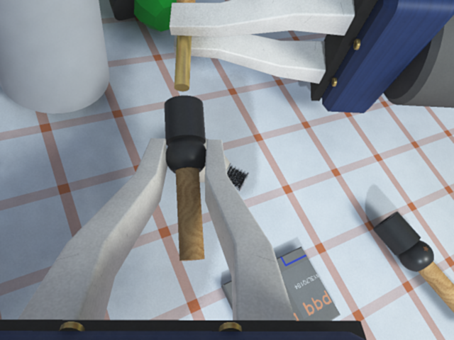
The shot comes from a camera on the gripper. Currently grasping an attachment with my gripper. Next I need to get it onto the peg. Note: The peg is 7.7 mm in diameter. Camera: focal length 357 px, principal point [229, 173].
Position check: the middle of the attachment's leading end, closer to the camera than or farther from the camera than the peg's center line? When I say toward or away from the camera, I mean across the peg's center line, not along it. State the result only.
Closer

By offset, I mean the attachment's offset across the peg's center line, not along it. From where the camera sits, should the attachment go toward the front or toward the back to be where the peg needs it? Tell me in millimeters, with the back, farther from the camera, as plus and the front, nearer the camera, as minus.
+12.3 mm

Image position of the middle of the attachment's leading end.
[183, 104]

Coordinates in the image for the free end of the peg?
[181, 87]

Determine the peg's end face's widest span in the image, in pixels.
16 px

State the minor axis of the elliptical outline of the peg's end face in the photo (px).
8 px

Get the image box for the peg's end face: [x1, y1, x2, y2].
[174, 83, 189, 91]

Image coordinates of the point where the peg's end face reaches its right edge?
[189, 88]

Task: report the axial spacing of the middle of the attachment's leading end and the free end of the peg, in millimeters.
15.4 mm

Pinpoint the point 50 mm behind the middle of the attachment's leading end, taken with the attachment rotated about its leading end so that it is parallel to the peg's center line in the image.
[178, 212]

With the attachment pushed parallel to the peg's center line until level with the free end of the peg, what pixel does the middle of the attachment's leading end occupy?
[185, 74]

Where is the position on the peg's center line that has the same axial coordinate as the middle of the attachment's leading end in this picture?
[180, 115]
